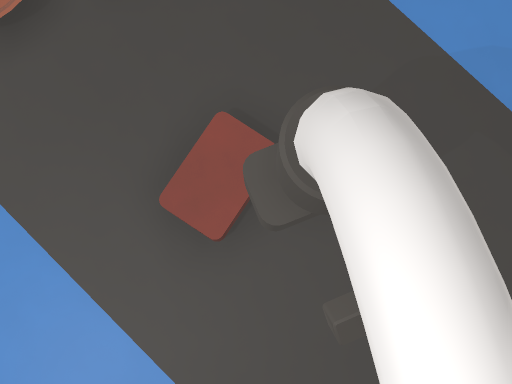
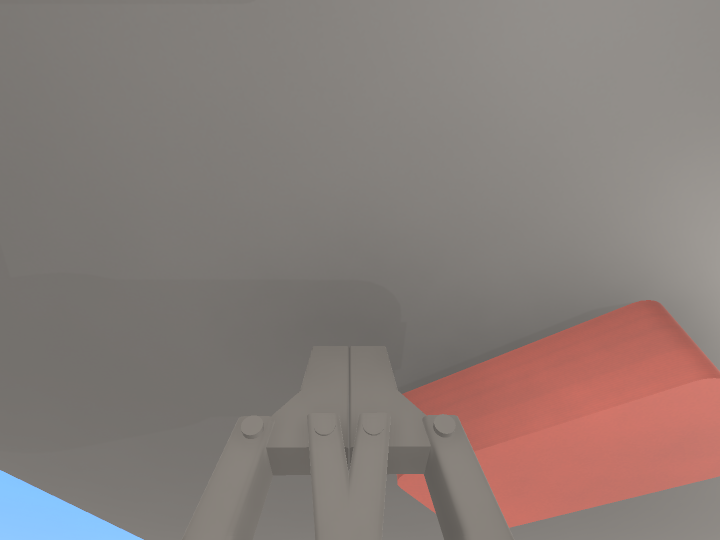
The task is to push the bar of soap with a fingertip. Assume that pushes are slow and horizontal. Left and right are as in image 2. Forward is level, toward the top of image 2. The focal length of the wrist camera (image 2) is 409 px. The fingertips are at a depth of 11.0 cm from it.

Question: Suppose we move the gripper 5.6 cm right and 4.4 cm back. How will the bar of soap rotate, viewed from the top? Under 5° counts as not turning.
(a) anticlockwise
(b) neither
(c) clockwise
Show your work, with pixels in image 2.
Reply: The push goes from [349, 361] to [516, 442].
In image 2, it goes mostly right.
The center of mass is at [549, 433].
The push's line passes below the center of mass.
Pushing right, below the center of mass, turns it counterclockwise.
Answer: a

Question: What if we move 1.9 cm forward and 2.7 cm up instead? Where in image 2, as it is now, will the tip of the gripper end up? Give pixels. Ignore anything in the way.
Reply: [347, 410]
